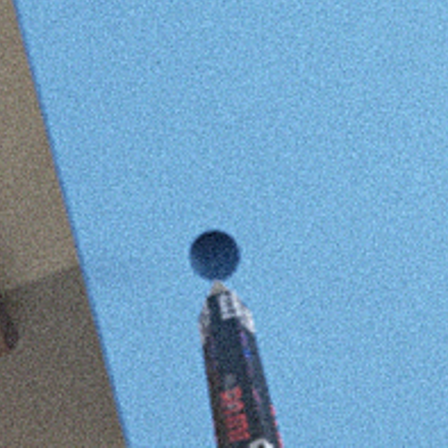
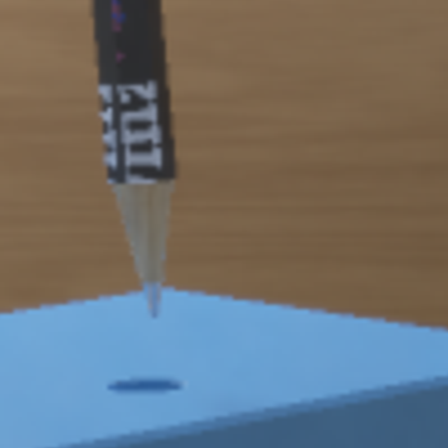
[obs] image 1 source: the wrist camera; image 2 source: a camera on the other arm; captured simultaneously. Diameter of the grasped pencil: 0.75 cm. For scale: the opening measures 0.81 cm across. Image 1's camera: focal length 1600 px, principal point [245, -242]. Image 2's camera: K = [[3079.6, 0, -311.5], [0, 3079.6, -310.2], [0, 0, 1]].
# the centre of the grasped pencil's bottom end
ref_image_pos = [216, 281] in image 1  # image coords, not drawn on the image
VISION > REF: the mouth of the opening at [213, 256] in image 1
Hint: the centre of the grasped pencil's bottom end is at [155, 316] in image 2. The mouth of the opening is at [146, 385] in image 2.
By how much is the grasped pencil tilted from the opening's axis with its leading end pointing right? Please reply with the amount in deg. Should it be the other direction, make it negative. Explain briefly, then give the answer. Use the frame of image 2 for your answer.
Leading end at [155, 316]
20 mm back along its center line: [138, 130]
If it were straight, that would be at [141, 130]
The difference has a component of 3.8 px left
At about 9.29 px/mm, that's 3.8 / 9.29 = 0.4 mm
Its rear end leans asin(0.4 / 20) = 1° that way, so its leading end points right
=> +1

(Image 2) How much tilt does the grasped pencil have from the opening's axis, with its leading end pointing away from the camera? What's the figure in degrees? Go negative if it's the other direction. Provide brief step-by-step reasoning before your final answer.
If it were straight, the grasped pencil would be seen about 81° from end-on
It's seen about 84° from end-on
Its rear end leans 84 - 81 = 3° away from the camera, so its leading end points toward the camera
=> -3

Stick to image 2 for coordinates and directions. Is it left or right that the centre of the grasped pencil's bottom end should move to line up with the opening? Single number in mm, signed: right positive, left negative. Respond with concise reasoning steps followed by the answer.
Leading end at [155, 316], opening at [146, 385]
Gap along the axis ≈ 7.2 mm
Pushed straight in, it lands at [159, 383]
Its miss has a component of 13.1 px right
Scale that way ≈ 9.36 px/mm
Offset = 13.1 / 9.36 = 1.4 mm
=> -1.4

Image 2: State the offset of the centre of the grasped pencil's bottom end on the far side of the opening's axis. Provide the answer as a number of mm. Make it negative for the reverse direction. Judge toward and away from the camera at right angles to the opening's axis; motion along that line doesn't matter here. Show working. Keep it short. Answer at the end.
Image 2: leading end at [155, 316], opening at [146, 385]
Image 1: leading end at [216, 281], opening at [213, 256]
Let g be the gap along the axis, d the offset away from image 2's camera, and s the offset to the right in image 2
s ≈ 1.4 mm
In image 2 it looks 7.2 mm out along the axis: 0.98 g + 0.18 d = 7.2
In image 1 it looks 0.3 mm across the axis (right is positive): 0.91 d - 0.42 s = 0.3
Solving: g = 7.2 mm, d = 1.0 mm
=> +1.0
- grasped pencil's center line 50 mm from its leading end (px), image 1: [243, 416]
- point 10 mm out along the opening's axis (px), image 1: [214, 277]
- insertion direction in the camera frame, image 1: [-0.03, 0.00, 1.00]
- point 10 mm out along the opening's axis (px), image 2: [140, 292]
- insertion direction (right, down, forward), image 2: [0.06, 1.00, -0.05]
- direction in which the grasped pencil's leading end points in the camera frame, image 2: [0.08, 0.99, -0.10]
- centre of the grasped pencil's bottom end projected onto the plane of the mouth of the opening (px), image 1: [216, 266]

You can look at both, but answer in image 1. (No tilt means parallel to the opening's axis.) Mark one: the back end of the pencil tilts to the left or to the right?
right
